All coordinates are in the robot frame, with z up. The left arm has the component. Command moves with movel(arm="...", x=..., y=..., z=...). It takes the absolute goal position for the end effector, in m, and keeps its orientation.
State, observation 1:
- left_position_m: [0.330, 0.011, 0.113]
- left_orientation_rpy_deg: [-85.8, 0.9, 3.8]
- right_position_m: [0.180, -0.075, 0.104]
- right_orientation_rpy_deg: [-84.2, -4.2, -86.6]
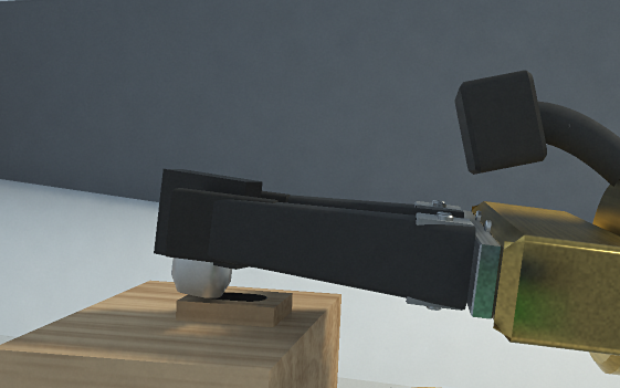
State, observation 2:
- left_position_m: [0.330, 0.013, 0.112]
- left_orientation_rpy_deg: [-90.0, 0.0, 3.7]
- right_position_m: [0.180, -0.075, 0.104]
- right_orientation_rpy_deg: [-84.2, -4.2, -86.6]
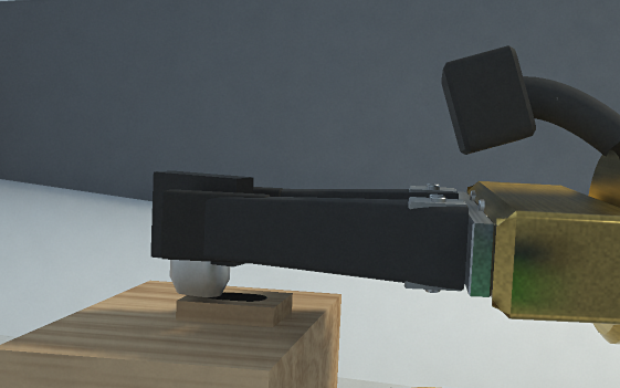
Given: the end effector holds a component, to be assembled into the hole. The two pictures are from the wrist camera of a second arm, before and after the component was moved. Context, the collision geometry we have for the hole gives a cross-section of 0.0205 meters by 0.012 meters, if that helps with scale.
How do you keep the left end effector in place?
movel(arm="left", x=0.330, y=0.013, z=0.112)
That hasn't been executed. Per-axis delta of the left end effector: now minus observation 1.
[0.000, 0.002, -0.001]
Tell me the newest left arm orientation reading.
[-90.0, 0.0, 3.7]
